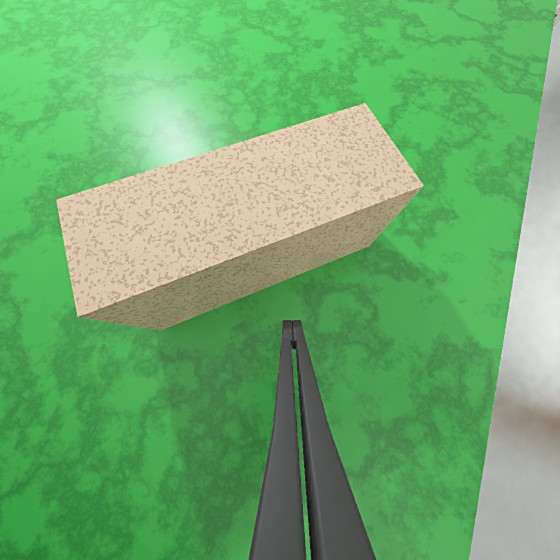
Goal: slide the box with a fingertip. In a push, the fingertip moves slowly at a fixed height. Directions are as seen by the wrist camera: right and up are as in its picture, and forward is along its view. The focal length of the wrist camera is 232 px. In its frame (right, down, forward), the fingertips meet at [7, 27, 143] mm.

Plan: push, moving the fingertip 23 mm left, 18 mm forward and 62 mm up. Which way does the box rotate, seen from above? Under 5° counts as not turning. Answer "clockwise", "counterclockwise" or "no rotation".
no rotation
